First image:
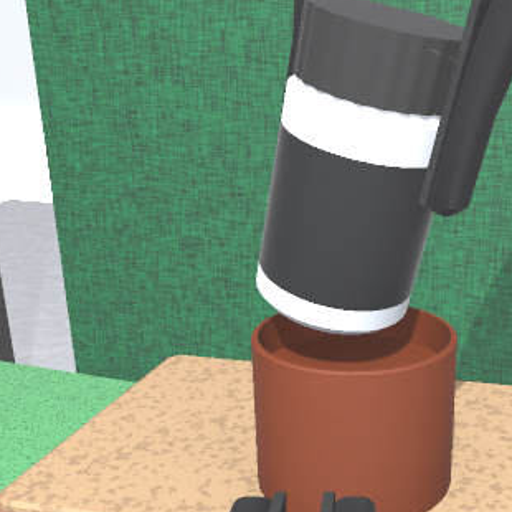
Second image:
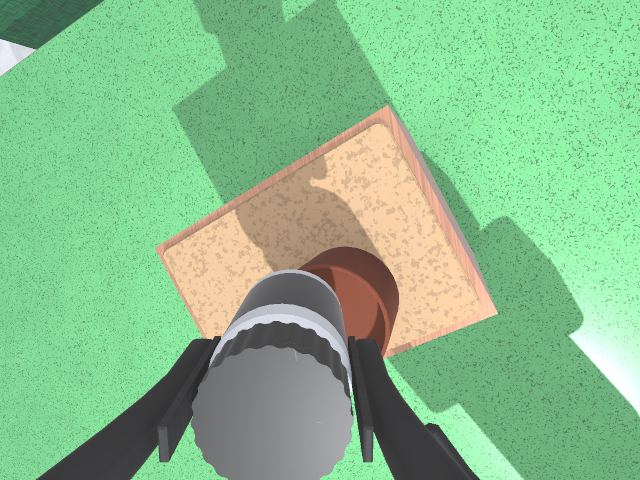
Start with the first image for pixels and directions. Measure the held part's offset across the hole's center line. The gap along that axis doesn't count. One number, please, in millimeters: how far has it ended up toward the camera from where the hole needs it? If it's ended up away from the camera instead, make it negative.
-9.5 mm
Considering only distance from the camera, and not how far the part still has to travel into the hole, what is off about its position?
It is too far from the camera
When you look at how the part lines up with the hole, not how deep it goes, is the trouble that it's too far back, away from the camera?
Yes
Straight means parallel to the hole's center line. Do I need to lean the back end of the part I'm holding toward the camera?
No.
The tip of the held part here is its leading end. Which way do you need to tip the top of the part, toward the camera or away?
away
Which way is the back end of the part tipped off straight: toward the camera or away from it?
The back end is tipped toward the camera.
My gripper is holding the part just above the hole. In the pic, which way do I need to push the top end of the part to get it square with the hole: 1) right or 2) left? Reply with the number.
2
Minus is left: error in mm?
-4.7 mm
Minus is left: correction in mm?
4.7 mm
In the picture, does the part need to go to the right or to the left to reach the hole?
It needs to go to the right.
